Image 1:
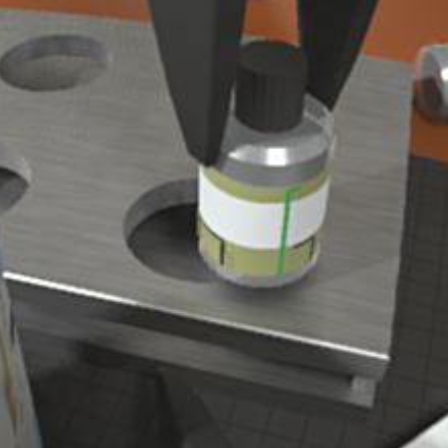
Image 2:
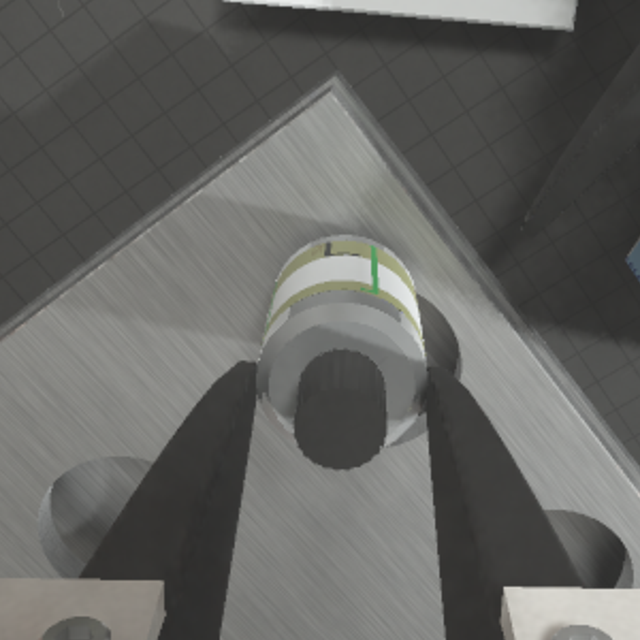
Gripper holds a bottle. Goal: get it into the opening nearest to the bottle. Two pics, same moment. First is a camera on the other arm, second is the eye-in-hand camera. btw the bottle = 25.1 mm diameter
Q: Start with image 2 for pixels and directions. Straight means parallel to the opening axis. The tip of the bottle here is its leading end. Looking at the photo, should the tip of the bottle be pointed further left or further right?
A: It should be pointed further right.

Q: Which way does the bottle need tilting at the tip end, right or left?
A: Right

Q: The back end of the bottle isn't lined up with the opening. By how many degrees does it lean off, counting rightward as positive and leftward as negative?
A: +2°

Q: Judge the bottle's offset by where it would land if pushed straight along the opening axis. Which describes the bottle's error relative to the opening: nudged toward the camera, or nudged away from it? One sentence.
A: It's nudged toward the camera.

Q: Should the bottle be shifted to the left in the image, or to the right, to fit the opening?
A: It should be shifted to the right.

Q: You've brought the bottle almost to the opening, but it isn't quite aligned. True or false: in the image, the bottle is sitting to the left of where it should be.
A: True

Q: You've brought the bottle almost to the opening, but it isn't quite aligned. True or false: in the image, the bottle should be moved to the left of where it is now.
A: False
